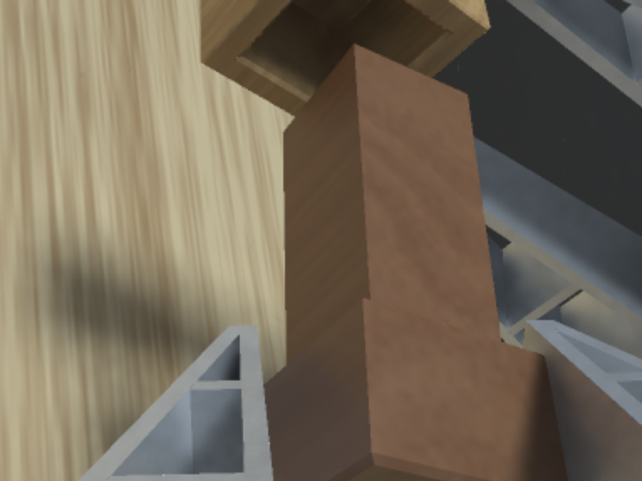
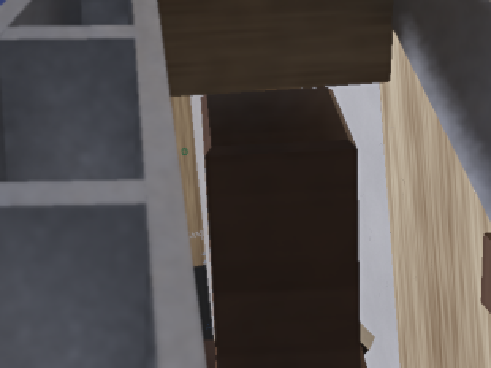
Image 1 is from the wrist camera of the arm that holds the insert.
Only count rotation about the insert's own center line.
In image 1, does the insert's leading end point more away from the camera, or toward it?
Away

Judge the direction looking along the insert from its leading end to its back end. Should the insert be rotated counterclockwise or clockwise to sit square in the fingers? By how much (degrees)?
27.8° clockwise

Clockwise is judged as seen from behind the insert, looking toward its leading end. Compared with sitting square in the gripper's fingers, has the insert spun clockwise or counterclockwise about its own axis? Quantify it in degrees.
27.8° clockwise

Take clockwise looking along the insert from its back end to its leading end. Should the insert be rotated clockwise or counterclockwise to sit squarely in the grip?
Counterclockwise

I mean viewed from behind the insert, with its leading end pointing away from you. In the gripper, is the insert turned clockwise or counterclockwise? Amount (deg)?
27.8° clockwise
